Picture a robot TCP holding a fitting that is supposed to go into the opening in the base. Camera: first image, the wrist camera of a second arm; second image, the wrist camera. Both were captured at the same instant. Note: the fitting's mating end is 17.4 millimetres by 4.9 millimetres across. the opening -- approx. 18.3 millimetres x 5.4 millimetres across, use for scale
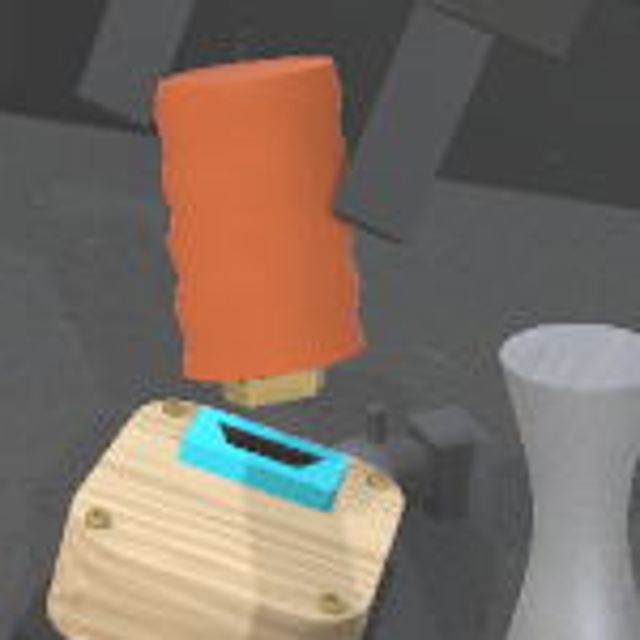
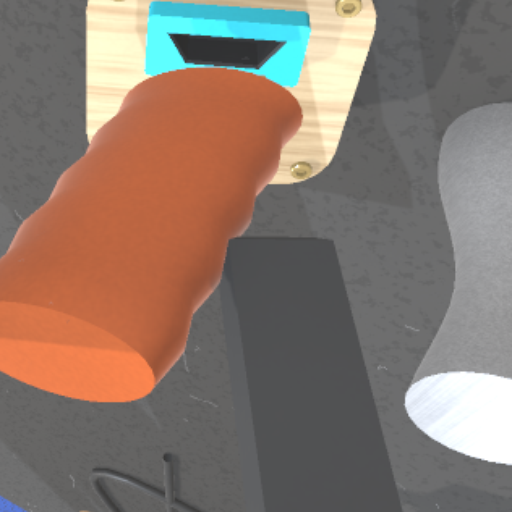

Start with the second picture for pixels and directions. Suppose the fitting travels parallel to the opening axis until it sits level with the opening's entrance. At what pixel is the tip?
[221, 53]

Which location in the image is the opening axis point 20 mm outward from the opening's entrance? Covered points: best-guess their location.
[223, 133]

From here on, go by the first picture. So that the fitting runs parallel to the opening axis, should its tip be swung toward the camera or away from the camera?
Away

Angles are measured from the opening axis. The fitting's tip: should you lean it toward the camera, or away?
away

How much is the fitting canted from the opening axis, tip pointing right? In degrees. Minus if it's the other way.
21

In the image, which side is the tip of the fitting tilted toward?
Right

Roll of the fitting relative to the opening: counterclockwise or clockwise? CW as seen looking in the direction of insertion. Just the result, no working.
Counterclockwise

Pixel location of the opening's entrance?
[267, 448]

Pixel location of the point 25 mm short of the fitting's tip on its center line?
[264, 251]

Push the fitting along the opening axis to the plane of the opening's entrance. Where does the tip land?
[264, 448]

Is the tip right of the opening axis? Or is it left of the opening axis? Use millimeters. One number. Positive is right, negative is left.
-0.5

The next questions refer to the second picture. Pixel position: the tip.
[221, 91]

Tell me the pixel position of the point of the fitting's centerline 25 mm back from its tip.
[156, 188]

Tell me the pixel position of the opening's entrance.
[224, 52]

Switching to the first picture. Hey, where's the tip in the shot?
[279, 396]

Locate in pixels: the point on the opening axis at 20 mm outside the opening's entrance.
[297, 343]
